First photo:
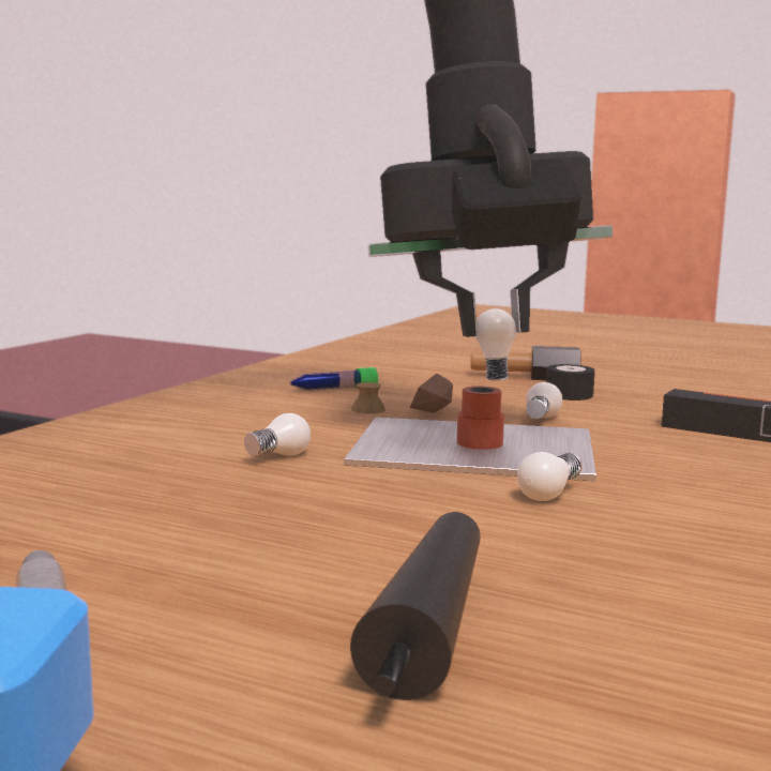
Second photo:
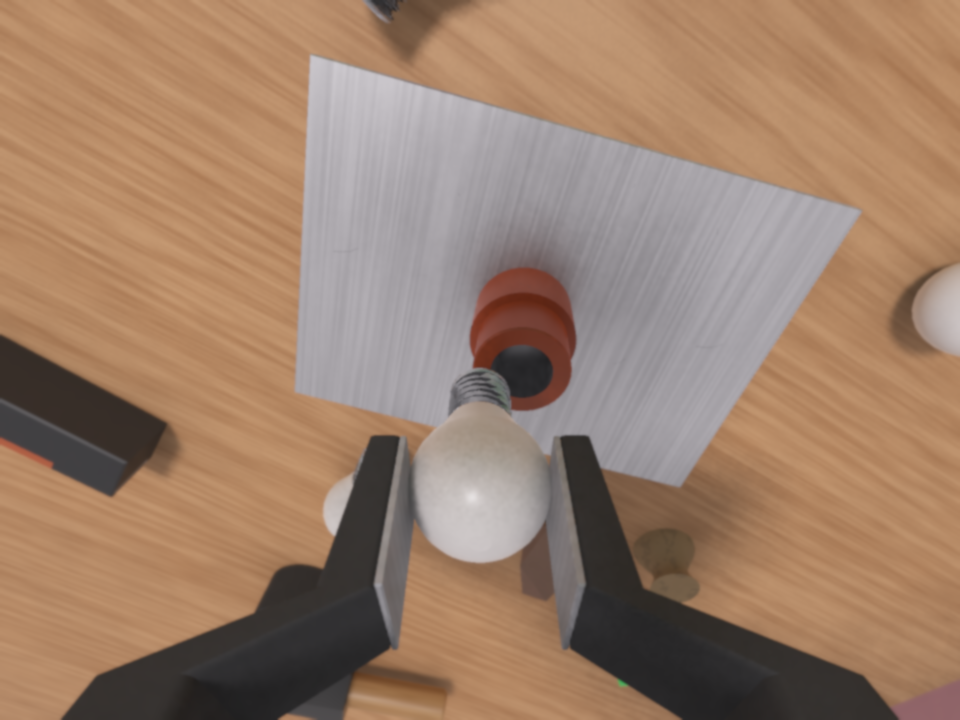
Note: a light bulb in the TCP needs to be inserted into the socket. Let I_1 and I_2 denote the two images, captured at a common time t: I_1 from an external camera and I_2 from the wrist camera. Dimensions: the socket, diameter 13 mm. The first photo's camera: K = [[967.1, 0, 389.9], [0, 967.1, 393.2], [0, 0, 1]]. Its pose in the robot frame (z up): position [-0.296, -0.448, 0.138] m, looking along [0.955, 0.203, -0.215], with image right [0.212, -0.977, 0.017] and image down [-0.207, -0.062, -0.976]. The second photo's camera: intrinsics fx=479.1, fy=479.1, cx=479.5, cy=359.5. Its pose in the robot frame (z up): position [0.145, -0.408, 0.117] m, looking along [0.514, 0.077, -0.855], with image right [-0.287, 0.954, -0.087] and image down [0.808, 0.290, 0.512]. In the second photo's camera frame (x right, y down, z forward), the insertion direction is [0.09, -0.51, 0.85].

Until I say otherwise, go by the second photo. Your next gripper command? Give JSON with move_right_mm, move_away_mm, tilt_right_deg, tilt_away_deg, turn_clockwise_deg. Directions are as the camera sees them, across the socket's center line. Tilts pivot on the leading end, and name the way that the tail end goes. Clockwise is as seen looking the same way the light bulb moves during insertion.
{"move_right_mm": 8.1, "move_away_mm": -1.8, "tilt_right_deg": -5, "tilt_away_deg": 1, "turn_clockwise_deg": 0}
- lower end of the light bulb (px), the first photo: (497, 378)
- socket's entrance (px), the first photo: (481, 389)
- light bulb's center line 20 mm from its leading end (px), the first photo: (495, 340)
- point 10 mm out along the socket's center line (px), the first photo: (482, 371)
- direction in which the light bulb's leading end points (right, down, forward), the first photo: [0.07, 0.97, 0.24]
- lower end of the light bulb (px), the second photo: (479, 392)
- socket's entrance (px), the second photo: (521, 372)
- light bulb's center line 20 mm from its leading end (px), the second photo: (479, 460)
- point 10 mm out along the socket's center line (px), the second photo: (521, 400)
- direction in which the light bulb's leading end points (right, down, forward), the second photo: [0.00, -0.50, 0.87]
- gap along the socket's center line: 6 mm
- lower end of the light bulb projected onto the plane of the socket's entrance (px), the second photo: (482, 376)
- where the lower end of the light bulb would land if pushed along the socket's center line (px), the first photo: (496, 389)
